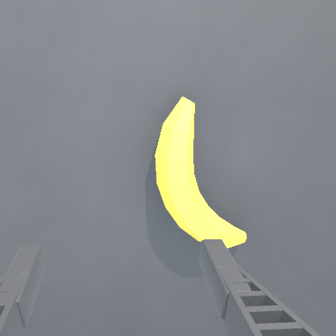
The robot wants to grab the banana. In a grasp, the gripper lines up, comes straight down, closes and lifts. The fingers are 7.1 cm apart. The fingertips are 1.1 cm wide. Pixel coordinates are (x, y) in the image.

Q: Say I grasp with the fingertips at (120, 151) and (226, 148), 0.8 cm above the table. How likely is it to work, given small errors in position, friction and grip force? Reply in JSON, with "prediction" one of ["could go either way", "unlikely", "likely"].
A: {"prediction": "likely"}
